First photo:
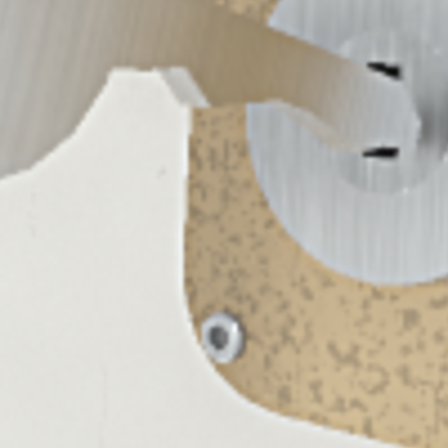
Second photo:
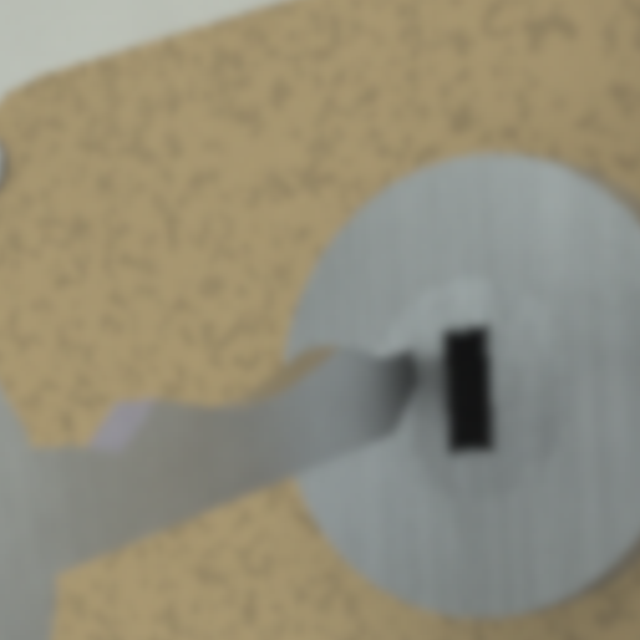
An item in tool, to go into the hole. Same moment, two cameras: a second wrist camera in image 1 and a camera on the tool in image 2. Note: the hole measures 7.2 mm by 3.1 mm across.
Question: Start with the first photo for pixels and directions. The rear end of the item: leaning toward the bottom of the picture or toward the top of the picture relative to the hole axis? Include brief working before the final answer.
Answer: Tip at (402, 135)
30 mm back along its center line: (129, 29)
If it were straight, that would be at (119, 124)
The difference has a component of 95.7 px toward the top of the picture
At about 15.86 px/mm, that's 95.7 / 15.86 = 6.0 mm
Its rear end leans asin(6.0 / 30) = 12° that way, so its tip points toward the bottom of the picture
Final answer: up
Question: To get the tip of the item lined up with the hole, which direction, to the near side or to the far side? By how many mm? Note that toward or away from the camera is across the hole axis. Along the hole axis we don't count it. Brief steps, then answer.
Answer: The first photo: tip at (402, 135), hole at (382, 110)
The second photo: tip at (395, 366), hole at (469, 389)
Let g be the gap along the axis, d the offset away from the first photo's camera, and s the offset downward in the first photo
s ≈ 1.8 mm
In the first photo it looks -1.5 mm out along the axis: 0.57 g + 0.82 d - 0.01 s = -1.5
In the second photo it looks 4.0 mm out along the axis: 0.54 g - 0.84 d + 0.07 s = 4.0
Solving: g = 2.1 mm, d = -3.3 mm
Final answer: 3.3 mm to the far side
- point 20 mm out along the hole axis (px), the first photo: (208, 101)
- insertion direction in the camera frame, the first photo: [0.80, 0.07, 0.60]
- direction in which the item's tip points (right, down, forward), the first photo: [0.77, 0.27, 0.58]
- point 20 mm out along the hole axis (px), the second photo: (245, 398)
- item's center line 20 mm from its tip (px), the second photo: (178, 449)
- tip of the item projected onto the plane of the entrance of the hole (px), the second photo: (417, 365)
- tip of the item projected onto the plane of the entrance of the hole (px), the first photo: (419, 136)
